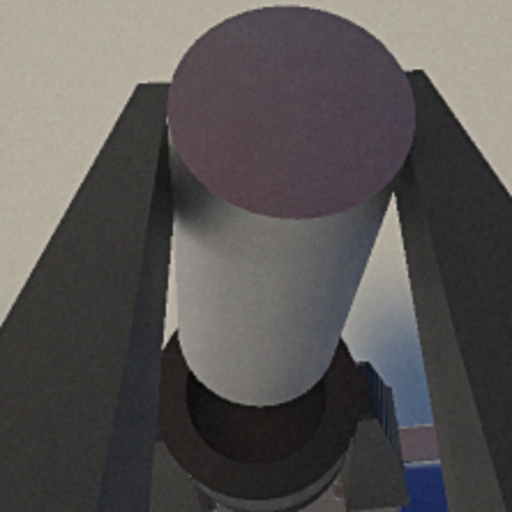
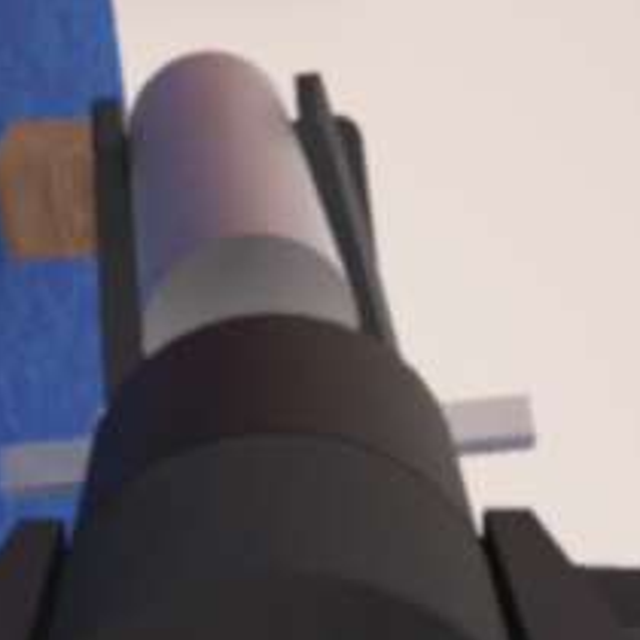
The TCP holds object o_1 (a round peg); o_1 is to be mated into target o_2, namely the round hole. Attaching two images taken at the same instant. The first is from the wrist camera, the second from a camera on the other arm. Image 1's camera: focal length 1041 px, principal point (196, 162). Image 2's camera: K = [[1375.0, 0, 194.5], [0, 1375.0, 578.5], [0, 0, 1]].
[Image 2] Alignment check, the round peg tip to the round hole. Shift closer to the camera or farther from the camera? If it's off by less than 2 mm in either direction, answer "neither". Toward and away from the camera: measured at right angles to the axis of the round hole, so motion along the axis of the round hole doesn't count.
farther

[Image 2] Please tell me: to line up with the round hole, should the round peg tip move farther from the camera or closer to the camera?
farther

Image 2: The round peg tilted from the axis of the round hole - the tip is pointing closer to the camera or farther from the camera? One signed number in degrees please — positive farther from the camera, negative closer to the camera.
+5

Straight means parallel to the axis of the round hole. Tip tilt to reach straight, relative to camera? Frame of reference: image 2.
5° toward the camera.

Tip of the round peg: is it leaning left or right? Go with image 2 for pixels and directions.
Right.

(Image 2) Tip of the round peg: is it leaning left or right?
Right.

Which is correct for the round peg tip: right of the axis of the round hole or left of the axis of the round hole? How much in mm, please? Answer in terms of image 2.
left, 2 mm

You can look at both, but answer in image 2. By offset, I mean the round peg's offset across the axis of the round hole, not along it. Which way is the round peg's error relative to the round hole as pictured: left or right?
Left
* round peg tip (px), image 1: (257, 326)
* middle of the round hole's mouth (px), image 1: (255, 391)
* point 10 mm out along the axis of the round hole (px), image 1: (252, 380)
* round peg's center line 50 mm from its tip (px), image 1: (282, 162)
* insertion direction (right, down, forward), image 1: [0.09, 0.38, 0.92]
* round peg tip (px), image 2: (250, 334)
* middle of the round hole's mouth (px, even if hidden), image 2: (271, 487)
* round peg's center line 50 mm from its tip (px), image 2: (214, 162)
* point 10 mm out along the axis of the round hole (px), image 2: (270, 438)
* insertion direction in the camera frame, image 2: [-0.04, 0.54, -0.84]
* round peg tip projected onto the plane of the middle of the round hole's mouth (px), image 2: (250, 442)
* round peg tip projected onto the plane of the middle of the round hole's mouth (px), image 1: (263, 362)

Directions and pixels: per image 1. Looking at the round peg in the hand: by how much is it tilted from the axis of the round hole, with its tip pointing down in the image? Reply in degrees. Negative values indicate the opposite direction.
+6

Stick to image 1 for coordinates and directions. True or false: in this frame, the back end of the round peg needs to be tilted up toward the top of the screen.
False
